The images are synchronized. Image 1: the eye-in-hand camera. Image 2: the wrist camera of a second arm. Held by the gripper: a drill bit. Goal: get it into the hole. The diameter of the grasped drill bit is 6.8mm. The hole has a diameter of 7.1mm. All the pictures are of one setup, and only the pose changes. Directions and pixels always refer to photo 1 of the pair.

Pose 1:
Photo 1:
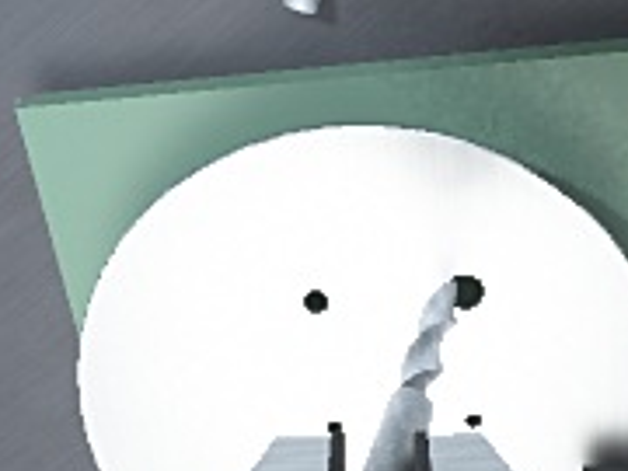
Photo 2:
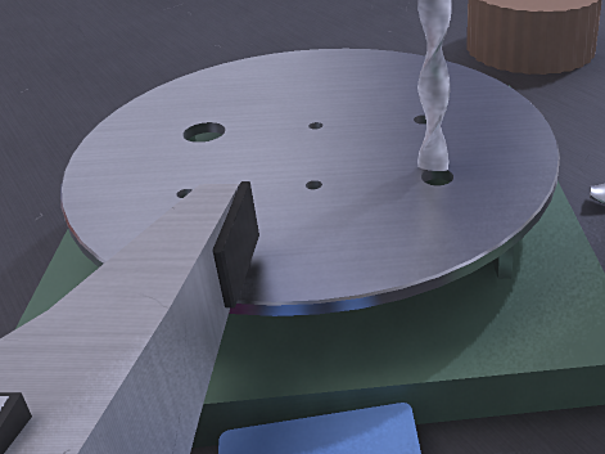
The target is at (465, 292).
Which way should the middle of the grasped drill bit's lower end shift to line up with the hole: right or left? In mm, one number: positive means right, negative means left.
3.2
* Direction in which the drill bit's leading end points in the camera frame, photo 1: [0.19, -0.48, 0.86]
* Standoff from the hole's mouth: 0.4 mm

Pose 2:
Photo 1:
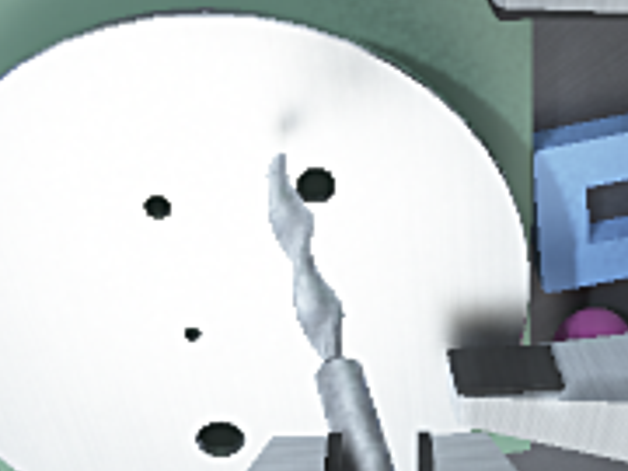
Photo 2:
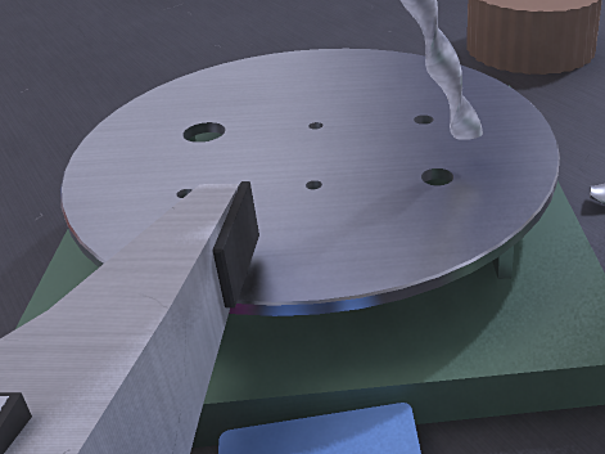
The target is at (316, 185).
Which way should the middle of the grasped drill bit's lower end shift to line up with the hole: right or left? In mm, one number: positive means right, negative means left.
6.1
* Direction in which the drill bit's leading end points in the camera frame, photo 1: [-0.26, -0.82, 0.51]
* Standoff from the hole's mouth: 6.8 mm

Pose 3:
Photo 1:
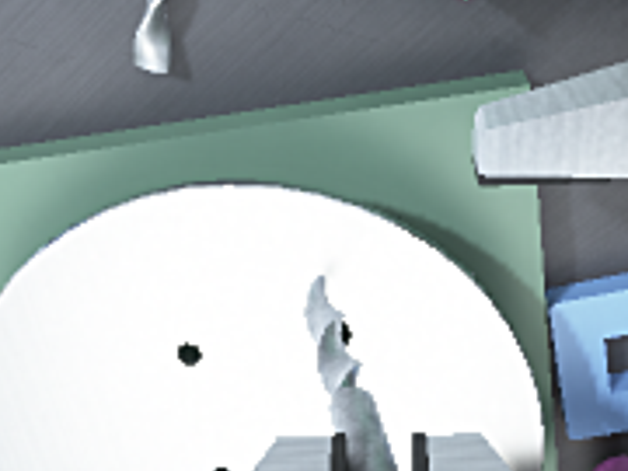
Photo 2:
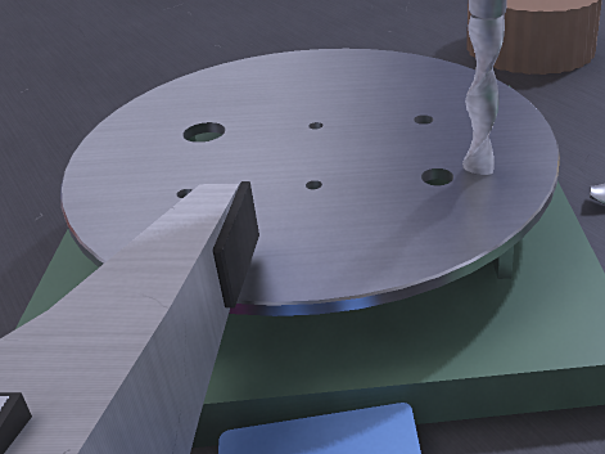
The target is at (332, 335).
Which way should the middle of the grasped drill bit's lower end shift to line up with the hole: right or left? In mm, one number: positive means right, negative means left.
3.5
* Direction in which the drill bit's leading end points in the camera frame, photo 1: [-0.18, -0.50, 0.85]
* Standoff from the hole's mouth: 0.5 mm

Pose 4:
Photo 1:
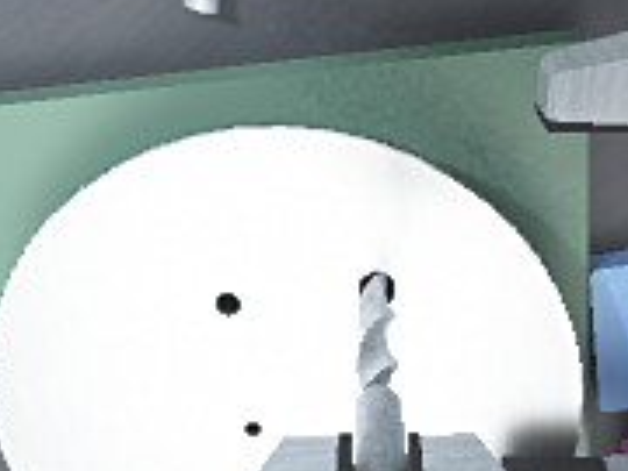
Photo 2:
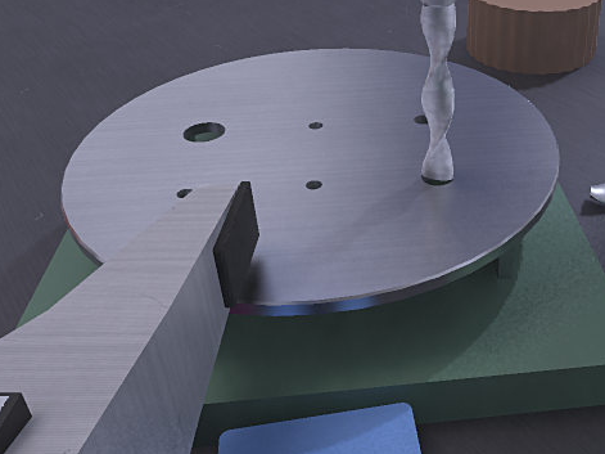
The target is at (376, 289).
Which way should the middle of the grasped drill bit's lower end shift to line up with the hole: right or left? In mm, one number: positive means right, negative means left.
0.0
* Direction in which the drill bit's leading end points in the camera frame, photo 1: [-0.01, -0.50, 0.86]
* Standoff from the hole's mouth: 0.1 mm

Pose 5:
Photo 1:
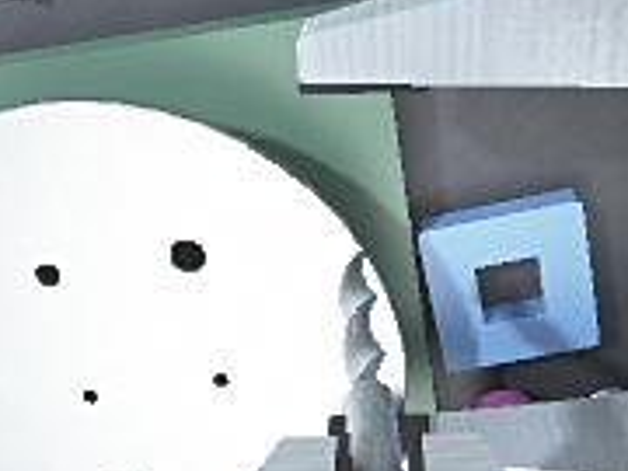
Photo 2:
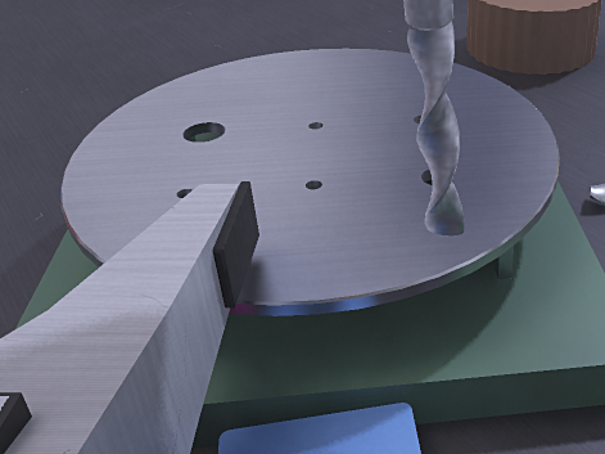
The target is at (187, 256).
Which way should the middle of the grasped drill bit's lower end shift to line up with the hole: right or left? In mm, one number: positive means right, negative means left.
-29.1
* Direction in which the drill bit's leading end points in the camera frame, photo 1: [-0.07, -0.57, 0.82]
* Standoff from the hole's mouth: 9.1 mm
